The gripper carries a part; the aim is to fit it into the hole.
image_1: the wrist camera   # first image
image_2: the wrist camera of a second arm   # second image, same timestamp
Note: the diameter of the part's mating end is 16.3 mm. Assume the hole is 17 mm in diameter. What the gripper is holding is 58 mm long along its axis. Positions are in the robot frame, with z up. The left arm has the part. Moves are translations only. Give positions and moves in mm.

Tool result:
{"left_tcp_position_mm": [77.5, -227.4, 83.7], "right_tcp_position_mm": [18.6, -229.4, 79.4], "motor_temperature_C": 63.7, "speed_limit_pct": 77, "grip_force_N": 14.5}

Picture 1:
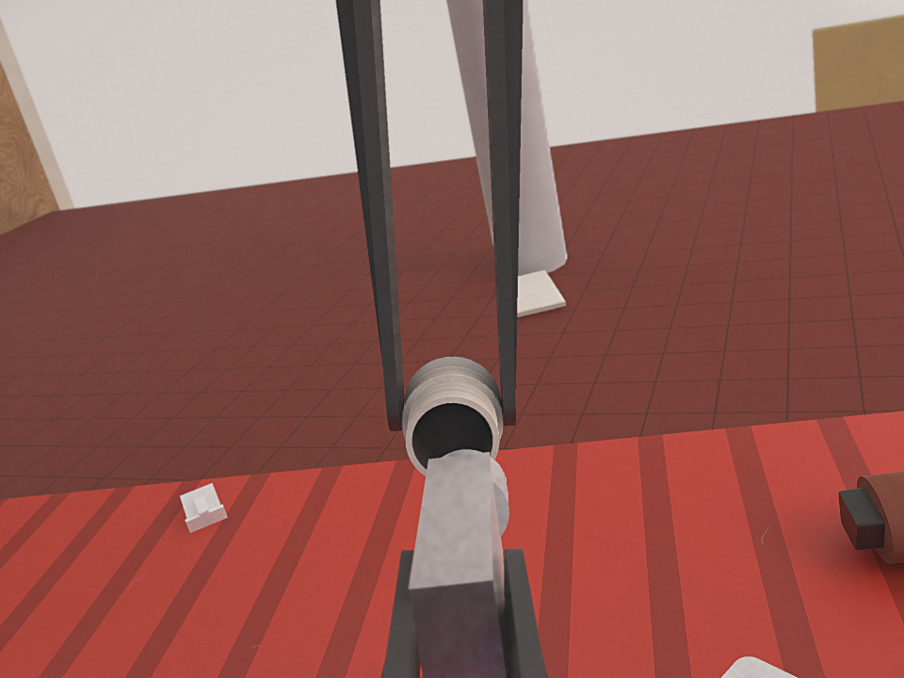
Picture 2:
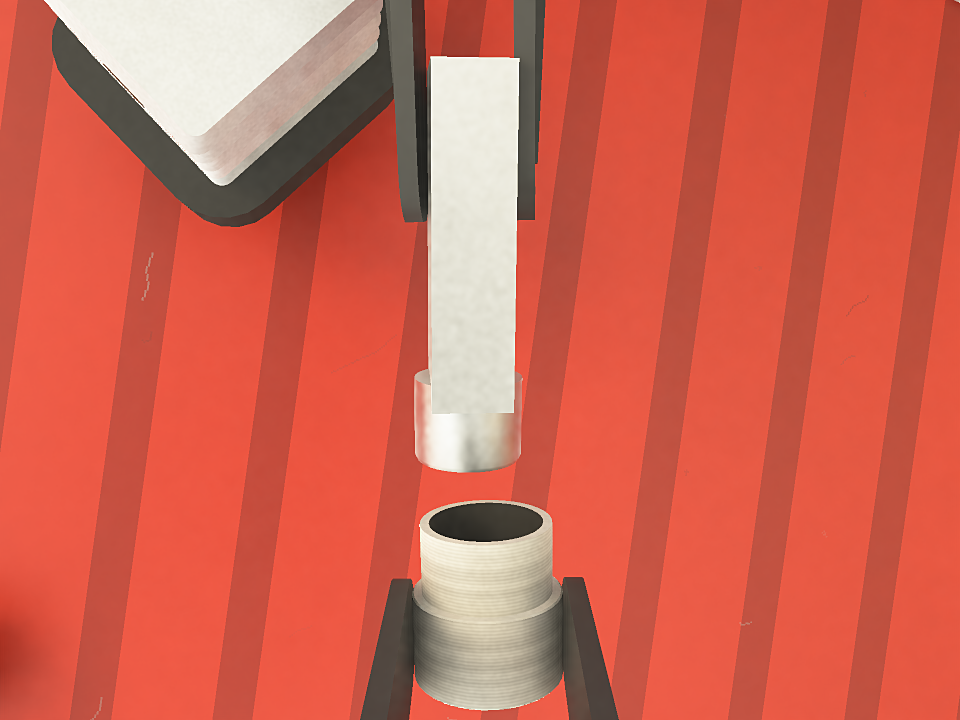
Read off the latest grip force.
14.5 N

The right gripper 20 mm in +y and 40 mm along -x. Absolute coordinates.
[-21.4, -209.4, 79.4]
